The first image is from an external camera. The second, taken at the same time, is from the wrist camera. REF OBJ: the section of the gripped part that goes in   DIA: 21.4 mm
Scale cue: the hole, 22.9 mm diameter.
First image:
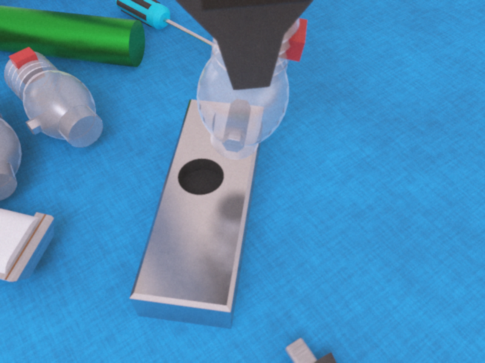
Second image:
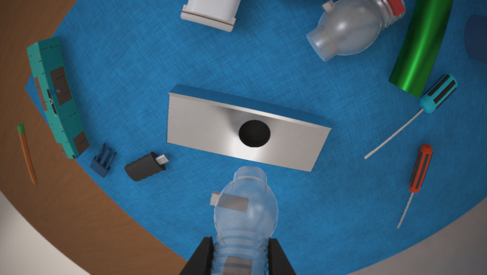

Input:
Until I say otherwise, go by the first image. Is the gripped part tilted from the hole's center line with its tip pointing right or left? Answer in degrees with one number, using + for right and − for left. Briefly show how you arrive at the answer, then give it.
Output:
Tip at [234, 141]
30 mm back along its center line: [243, 93]
If it were straight, that would be at [233, 90]
The difference has a component of 9.5 px right
At about 2.53 px/mm, that's 9.5 / 2.53 = 3.8 mm
Its tail end leans asin(3.8 / 30) = 7° that way, so its tip points left
Answer: -7
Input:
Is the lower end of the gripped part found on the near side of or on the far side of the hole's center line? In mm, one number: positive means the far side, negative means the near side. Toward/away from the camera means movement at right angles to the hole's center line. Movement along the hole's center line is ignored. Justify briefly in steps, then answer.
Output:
The first image: tip at [234, 141], hole at [200, 176]
The second image: tip at [250, 176], hole at [254, 134]
Let g be the gap along the axis, d the offset away from the first image's camera, and s the offset to the right in the first image
s ≈ 16.8 mm
In the first image it looks 13.9 mm out along the axis: 0.61 g + 0.79 d - 0.05 s = 13.9
In the second image it looks -2.0 mm across the axis (right is positive): 1.0 d + 0.01 s = -2.0
Solving: g = 27.0 mm, d = -2.2 mm
Answer: -2.2
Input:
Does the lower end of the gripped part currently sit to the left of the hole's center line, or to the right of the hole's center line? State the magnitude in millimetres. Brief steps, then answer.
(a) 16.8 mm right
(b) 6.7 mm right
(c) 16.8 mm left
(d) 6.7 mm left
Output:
Tip at [234, 141], hole at [200, 176]
Gap along the axis ≈ 26.7 mm
Pushed straight in, it lands at [235, 177]
Its miss has a component of 34.1 px right
Scale that way ≈ 2.03 px/mm
Offset = 34.1 / 2.03 = 16.8 mm
Answer: a
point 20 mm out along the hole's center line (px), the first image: [197, 149]
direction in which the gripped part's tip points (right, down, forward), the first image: [-0.13, 0.55, 0.82]
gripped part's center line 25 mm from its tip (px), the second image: [246, 208]
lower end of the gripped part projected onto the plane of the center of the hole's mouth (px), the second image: [251, 153]
